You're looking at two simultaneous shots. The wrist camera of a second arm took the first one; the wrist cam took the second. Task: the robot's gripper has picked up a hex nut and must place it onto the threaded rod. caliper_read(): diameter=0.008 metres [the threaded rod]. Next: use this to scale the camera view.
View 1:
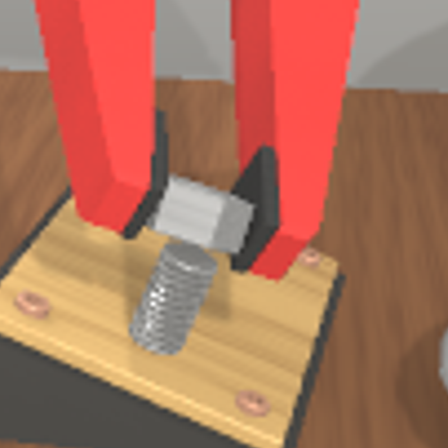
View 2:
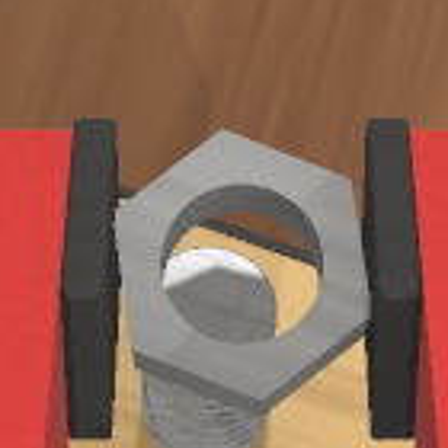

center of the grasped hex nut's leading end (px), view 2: [240, 287]
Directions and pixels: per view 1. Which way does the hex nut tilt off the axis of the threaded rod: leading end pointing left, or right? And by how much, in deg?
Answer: right, 5°
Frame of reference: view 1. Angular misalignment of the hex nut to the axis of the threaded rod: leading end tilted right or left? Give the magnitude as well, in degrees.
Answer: right, 5°
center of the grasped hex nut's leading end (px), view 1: [185, 237]
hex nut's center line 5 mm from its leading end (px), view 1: [197, 200]
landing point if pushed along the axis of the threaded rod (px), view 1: [178, 251]
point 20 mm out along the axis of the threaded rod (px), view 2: [214, 112]
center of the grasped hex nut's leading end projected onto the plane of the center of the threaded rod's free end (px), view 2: [239, 306]
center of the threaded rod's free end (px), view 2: [208, 304]
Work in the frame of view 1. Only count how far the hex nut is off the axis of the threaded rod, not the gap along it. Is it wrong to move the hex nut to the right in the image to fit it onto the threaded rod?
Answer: No
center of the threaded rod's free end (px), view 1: [191, 255]
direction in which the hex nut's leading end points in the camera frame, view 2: [-0.01, 0.23, 0.97]
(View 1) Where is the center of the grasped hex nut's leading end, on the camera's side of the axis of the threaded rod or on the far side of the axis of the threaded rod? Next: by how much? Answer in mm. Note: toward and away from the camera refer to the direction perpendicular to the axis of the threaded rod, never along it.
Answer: camera's side, 0.5 mm
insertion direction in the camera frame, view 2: [-0.03, 0.52, 0.86]
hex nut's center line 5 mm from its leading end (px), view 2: [241, 269]
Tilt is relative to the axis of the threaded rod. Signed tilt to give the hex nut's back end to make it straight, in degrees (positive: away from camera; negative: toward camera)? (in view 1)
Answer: -17°
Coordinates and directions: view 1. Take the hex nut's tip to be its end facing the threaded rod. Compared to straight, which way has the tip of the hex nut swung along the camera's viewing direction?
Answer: Toward the camera
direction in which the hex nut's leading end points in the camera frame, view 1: [-0.32, 0.94, 0.12]
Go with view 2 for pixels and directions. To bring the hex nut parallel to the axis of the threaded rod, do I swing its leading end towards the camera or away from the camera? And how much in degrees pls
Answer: towards, 18°
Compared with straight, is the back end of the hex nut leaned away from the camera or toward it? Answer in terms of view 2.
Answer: Toward the camera
